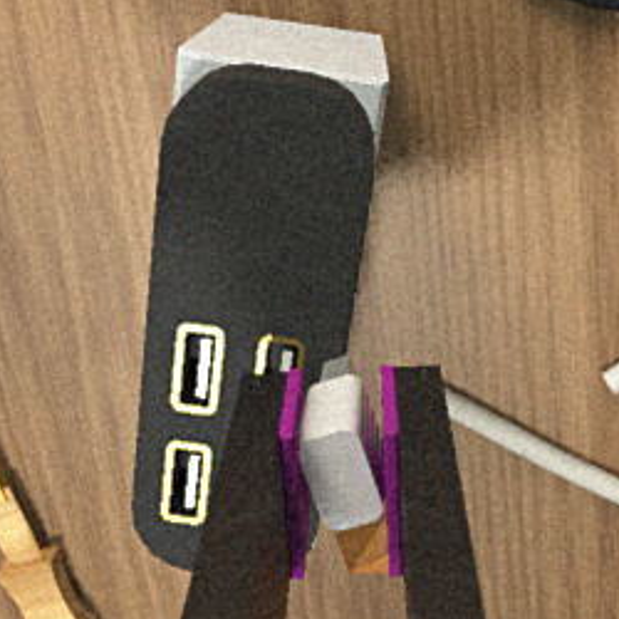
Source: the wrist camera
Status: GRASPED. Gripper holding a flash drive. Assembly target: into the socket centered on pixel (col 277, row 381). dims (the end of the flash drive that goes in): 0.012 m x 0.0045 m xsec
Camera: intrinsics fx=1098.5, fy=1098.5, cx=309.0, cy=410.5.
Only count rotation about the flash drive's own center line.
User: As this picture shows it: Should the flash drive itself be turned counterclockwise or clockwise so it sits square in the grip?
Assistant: clockwise

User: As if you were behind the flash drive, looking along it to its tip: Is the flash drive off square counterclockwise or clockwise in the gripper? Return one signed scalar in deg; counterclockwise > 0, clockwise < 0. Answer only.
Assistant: 15

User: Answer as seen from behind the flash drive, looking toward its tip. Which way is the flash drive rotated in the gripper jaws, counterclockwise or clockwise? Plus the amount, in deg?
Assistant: 15° counterclockwise
